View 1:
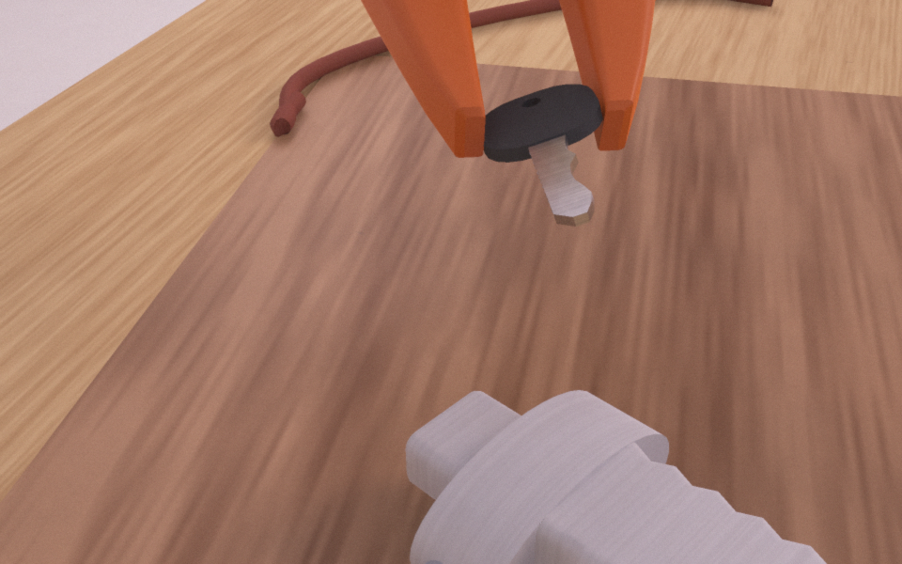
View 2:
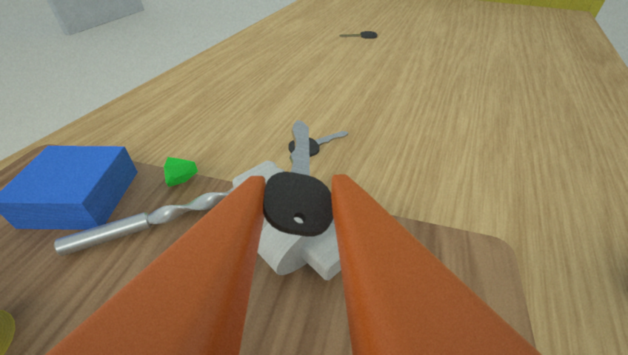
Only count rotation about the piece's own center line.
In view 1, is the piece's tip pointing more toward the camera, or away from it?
Toward
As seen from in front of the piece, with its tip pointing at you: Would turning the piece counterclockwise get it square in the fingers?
No
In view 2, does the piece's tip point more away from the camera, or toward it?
Away
